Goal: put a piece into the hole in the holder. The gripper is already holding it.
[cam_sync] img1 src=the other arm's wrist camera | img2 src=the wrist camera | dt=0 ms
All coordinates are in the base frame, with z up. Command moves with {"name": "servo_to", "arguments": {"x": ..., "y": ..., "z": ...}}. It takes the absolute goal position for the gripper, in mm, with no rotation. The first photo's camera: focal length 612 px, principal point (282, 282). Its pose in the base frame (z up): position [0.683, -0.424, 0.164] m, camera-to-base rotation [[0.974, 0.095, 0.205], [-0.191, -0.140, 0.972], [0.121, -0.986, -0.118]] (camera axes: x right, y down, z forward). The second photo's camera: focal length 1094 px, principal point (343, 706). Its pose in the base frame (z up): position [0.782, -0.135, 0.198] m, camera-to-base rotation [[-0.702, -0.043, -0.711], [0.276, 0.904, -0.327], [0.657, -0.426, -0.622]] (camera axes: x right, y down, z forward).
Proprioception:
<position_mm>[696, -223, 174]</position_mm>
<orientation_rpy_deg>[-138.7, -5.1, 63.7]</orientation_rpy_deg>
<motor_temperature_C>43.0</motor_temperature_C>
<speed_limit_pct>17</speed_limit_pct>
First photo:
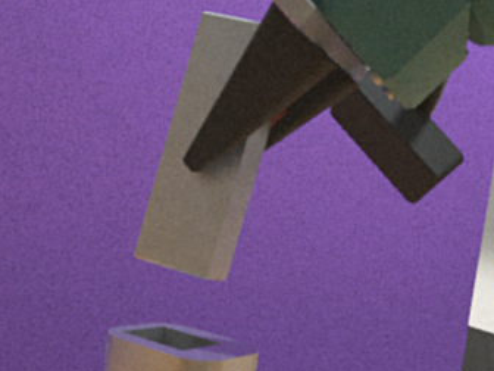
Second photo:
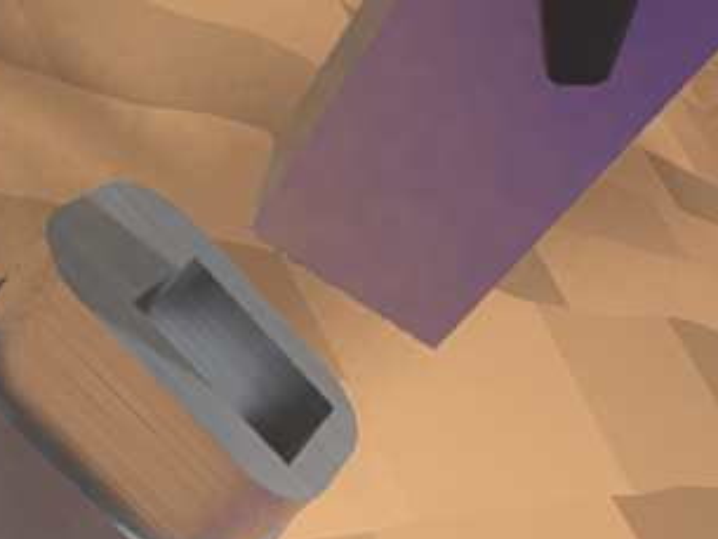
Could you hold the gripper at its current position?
{"name": "servo_to", "arguments": {"x": 696, "y": -223, "z": 174}}
